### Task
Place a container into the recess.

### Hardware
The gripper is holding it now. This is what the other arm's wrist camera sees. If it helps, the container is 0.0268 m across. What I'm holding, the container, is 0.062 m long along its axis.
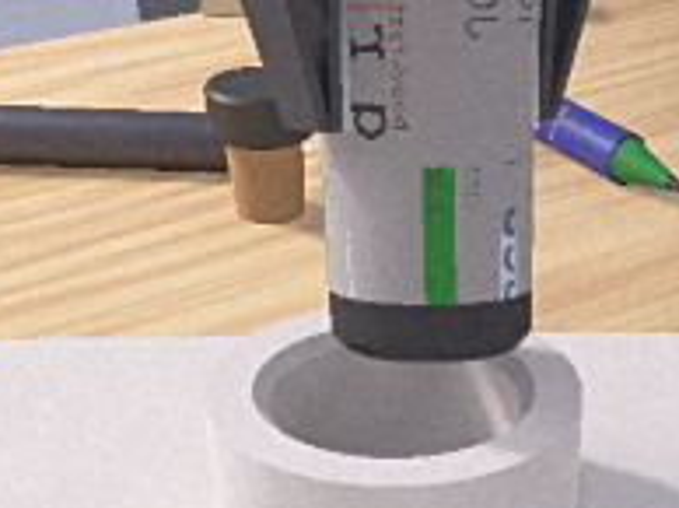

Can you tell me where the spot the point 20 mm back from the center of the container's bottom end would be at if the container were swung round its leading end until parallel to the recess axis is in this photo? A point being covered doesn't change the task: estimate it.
(429, 190)

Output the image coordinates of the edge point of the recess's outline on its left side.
(266, 386)

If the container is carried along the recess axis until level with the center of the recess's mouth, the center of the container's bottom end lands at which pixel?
(432, 374)

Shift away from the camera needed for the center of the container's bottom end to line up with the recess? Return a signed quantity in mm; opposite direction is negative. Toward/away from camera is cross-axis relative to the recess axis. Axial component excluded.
-3.2

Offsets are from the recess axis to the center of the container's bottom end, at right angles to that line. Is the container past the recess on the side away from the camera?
Yes

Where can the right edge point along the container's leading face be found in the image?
(516, 343)

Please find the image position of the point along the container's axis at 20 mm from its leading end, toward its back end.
(428, 180)

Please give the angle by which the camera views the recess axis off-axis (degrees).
63

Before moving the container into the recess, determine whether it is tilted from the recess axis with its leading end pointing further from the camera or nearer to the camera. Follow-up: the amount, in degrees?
14 deg nearer

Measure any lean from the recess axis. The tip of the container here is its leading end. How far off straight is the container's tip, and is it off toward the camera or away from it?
14°, toward the camera

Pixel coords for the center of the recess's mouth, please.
(394, 386)

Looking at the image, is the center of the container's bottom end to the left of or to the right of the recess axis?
Right

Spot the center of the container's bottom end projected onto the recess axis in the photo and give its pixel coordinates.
(393, 355)

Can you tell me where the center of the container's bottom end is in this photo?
(431, 344)

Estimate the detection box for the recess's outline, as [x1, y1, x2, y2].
[267, 329, 520, 450]
